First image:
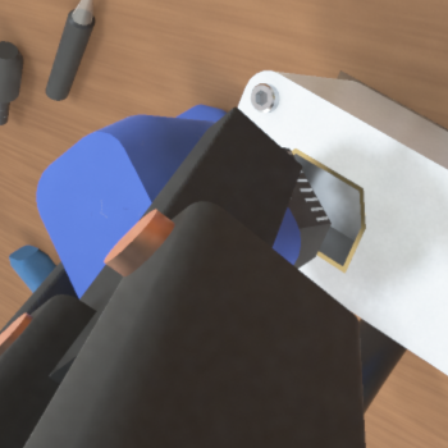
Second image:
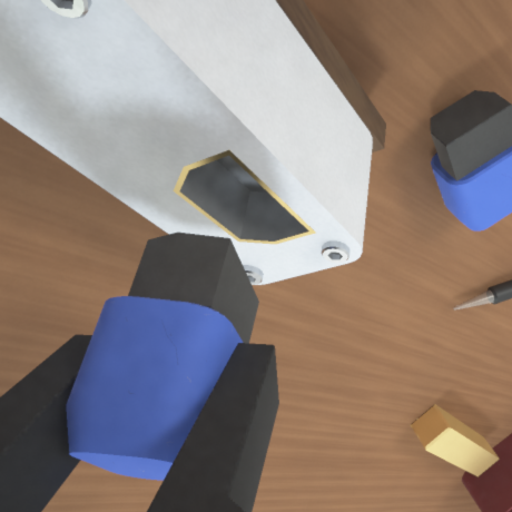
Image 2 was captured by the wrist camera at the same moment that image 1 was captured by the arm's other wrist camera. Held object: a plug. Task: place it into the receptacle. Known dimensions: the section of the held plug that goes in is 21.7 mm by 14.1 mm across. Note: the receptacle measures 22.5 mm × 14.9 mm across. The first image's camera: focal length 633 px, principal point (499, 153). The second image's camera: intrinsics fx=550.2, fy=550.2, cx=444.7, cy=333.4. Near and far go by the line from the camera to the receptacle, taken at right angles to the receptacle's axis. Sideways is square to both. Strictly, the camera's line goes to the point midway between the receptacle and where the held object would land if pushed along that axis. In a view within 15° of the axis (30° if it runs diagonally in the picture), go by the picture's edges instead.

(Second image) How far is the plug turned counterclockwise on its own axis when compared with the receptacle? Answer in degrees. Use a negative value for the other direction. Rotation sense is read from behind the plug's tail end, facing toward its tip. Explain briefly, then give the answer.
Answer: Across its tip, its midline runs from (165, 262) to (246, 272)
Matched to the receptacle, that would run from (177, 273) to (236, 261)
So it's rolled about 29° clockwise
Answer: -29
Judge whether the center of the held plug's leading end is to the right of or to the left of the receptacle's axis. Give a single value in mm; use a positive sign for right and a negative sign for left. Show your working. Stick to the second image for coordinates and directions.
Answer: Tip at (206, 267), receptacle at (241, 206)
Gap along the axis ≈ 14.2 mm
Pushed straight in, it lands at (221, 204)
Its miss has a component of 19.8 px left
Scale that way ≈ 5.78 px/mm
Offset = 19.8 / 5.78 = 3.4 mm
Answer: -3.4
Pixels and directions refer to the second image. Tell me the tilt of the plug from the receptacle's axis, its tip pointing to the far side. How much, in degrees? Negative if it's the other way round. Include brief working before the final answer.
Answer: Tip at (206, 267)
30 mm back along its center line: (156, 434)
If it were straight, that would be at (165, 433)
The difference has a component of 2.9 px to the far side
At about 1.65 px/mm, that's 2.9 / 1.65 = 1.8 mm
Its tail end leans asin(1.8 / 30) = 3° that way, so its tip points to the near side
Answer: -3
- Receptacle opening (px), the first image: (312, 205)
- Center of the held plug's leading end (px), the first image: (280, 206)
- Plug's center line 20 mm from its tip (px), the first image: (196, 215)
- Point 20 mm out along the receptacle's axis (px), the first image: (242, 220)
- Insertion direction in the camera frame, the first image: [0.30, -0.05, 0.95]
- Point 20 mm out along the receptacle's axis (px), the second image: (220, 298)
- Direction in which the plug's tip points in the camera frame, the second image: [0.07, -0.91, 0.42]
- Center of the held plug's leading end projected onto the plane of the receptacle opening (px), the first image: (326, 197)
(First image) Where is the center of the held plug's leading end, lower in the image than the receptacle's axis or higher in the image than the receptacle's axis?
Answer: Higher
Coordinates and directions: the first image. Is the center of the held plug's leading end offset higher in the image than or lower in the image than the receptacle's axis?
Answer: Higher
